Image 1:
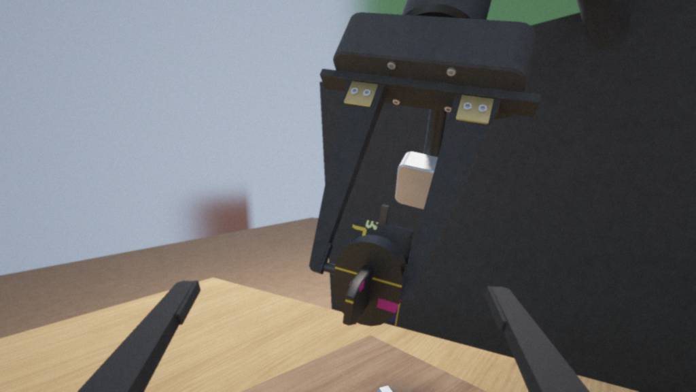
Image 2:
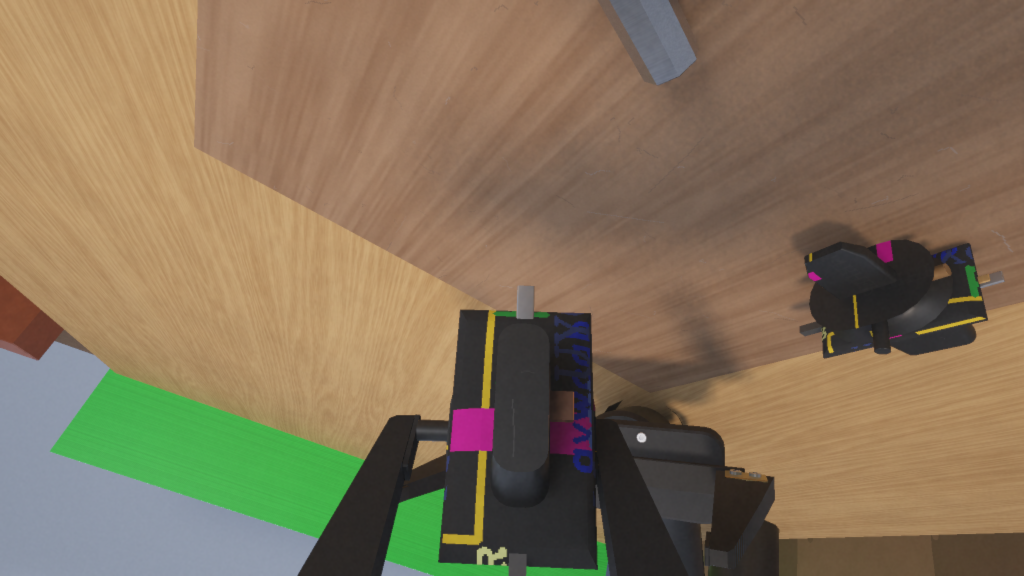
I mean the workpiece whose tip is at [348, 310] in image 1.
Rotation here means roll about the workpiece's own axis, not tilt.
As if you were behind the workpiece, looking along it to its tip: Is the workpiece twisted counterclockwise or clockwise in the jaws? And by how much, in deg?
1° clockwise
